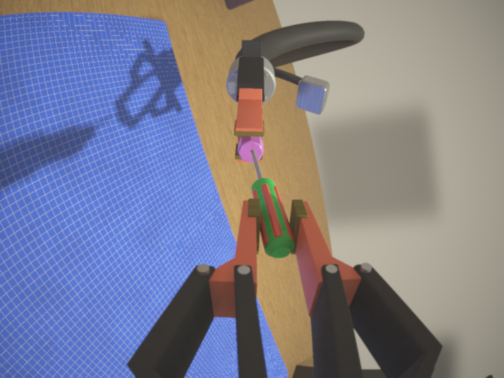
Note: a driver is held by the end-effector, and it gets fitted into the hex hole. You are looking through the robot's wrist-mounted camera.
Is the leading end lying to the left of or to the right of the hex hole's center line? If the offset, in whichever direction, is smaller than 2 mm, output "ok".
ok

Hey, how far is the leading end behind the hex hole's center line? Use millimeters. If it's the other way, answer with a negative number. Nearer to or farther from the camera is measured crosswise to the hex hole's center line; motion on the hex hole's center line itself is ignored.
-8.1

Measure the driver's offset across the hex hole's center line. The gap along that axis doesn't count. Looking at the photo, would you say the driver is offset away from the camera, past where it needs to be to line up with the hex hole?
No

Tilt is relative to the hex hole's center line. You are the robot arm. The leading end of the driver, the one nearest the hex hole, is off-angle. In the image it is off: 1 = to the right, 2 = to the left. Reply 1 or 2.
2

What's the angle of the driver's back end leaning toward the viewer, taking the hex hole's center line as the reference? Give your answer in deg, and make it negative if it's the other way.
1

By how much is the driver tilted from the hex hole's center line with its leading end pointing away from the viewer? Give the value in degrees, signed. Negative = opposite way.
1

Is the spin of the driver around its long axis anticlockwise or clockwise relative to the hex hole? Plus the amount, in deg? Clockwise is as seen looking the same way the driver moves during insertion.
Unclear from this view: probably between 55 degrees clockwise and 12 degrees anticlockwise. I'd look again from closer, or from another side.

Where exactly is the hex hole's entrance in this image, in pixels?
(252, 152)

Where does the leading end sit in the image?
(253, 151)

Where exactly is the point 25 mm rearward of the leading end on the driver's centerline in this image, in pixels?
(258, 169)

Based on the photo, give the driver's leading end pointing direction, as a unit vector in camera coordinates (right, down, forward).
[-0.14, -0.64, 0.75]

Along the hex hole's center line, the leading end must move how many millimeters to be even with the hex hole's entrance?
12.5 mm

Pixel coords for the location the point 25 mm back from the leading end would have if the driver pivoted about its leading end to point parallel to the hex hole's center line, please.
(253, 169)

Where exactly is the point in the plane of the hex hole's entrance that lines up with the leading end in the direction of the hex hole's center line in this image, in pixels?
(253, 144)
